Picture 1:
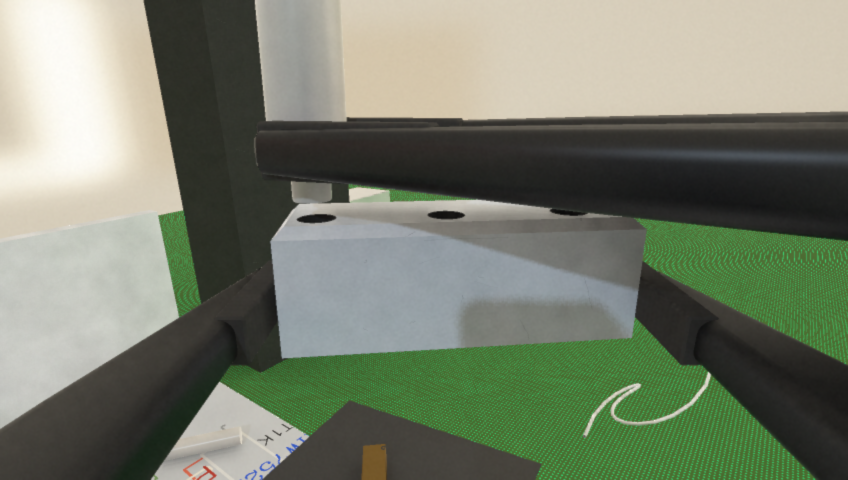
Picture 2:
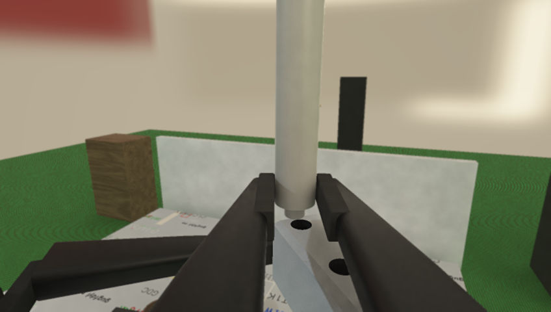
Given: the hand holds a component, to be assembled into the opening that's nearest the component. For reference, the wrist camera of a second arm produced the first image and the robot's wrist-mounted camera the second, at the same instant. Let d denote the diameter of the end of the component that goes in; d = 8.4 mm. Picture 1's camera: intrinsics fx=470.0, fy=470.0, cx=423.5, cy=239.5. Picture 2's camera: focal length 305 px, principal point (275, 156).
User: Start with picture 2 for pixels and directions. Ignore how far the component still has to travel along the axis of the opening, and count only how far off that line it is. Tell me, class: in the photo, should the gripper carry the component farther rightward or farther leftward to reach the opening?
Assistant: It should carry it farther rightward.

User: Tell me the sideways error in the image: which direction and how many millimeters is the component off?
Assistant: Left, 2.8 mm

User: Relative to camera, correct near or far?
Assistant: Far

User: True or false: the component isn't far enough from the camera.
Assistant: True

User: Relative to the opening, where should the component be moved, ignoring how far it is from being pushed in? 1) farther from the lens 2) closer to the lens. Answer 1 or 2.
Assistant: 1
